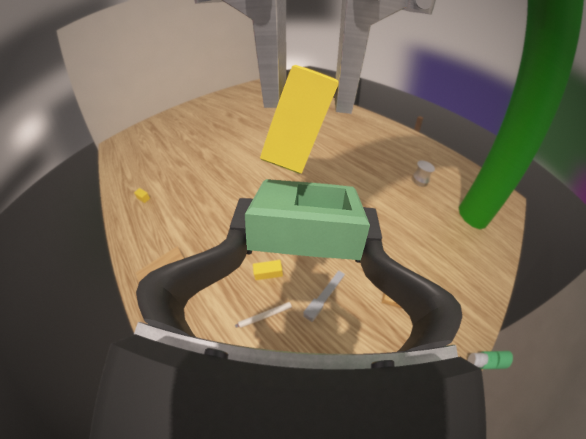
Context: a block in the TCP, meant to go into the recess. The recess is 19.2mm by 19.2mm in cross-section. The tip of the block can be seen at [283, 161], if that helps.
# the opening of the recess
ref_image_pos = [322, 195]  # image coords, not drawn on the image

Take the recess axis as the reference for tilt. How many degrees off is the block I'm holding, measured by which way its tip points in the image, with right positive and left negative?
-17°
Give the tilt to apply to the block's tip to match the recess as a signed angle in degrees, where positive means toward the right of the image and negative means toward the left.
+17°
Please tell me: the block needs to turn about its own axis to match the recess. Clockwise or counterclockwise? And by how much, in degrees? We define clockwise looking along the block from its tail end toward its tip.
Counterclockwise, 1°
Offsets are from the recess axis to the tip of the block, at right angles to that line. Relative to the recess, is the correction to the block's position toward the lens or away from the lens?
Toward the lens
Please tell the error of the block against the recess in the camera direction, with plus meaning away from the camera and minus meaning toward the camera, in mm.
+7.5 mm
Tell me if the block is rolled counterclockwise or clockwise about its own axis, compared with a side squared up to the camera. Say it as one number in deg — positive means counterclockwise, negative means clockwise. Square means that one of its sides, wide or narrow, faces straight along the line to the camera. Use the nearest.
-2
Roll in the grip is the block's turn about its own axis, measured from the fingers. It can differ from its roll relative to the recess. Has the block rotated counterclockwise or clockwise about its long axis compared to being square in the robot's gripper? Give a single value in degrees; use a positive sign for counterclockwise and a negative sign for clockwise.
0
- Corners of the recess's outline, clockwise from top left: [298, 184], [345, 188], [352, 210], [294, 205]
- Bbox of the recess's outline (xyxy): [294, 184, 352, 210]
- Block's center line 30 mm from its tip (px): [311, 86]
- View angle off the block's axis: 72°
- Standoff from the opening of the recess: 9.8 mm
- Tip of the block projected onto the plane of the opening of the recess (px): [282, 185]
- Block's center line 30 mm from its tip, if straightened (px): [287, 81]
